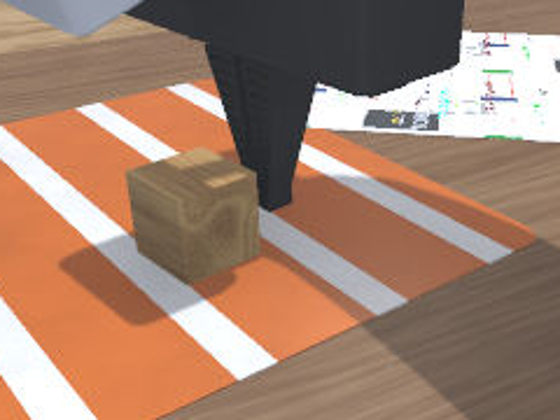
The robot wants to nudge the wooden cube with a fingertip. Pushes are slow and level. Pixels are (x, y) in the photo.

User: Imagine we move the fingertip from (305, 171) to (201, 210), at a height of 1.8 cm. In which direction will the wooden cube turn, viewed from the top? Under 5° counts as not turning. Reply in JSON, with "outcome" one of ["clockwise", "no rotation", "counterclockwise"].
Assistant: {"outcome": "no rotation"}
